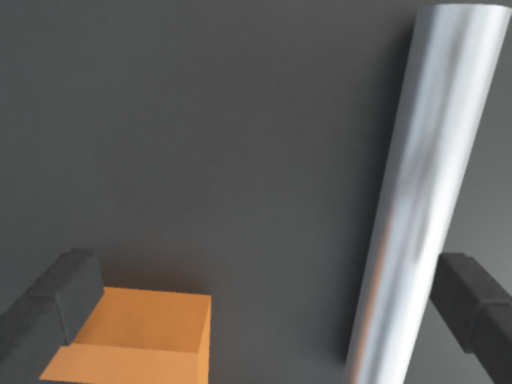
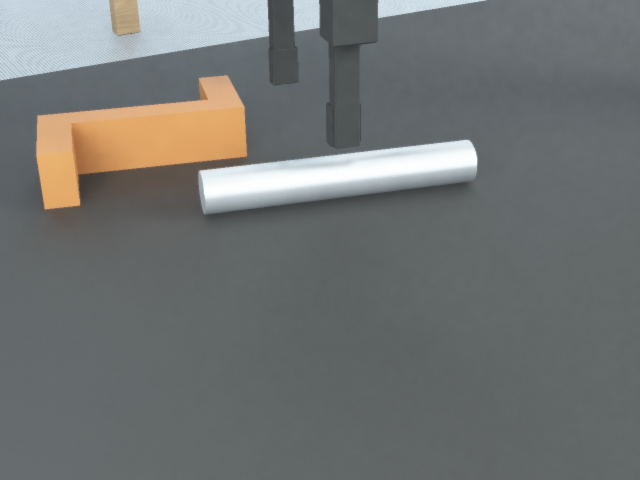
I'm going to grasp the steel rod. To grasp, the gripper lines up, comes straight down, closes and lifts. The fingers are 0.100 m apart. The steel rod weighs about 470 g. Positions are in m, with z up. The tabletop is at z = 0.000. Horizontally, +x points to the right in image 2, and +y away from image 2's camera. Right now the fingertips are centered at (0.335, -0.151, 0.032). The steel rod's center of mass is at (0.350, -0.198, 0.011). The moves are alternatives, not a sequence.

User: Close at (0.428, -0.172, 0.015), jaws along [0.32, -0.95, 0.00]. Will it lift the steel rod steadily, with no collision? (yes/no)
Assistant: no

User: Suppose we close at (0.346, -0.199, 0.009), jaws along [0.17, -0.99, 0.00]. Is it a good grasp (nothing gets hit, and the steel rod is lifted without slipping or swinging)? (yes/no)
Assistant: yes

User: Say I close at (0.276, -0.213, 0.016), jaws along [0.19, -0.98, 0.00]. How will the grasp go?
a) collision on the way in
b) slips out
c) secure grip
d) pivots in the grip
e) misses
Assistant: b

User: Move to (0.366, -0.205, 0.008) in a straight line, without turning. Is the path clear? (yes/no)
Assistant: yes

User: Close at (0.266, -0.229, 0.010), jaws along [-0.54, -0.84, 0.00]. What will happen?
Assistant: A finger catches its edge, and pushes it aside.

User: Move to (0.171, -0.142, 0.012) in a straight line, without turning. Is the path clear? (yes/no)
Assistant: no

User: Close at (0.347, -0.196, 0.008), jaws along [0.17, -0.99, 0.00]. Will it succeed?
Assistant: Yes.

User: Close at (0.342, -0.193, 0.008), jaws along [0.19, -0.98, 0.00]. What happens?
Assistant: It's held firmly, and lifts cleanly.

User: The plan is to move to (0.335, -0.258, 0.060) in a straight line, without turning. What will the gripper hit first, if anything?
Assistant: Nothing

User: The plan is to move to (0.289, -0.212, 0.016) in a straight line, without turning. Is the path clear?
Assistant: No

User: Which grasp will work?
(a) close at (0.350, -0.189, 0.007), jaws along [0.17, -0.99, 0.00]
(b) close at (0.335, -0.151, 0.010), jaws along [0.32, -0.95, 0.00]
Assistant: (a)

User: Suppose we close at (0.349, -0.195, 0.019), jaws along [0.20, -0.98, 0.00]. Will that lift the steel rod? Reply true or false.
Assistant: false

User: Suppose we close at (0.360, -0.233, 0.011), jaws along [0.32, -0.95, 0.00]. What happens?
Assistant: It's held firmly, and lifts cleanly.
